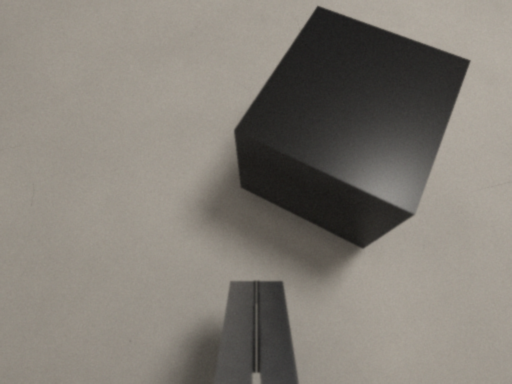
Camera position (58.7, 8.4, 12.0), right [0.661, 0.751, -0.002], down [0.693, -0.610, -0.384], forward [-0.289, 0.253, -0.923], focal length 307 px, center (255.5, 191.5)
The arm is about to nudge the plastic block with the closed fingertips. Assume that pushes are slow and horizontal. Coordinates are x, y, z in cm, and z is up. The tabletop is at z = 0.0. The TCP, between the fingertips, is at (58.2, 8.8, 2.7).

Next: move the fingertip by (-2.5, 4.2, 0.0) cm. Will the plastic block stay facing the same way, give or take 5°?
No.

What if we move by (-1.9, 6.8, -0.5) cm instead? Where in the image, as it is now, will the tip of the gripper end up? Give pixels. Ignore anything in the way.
(357, 132)
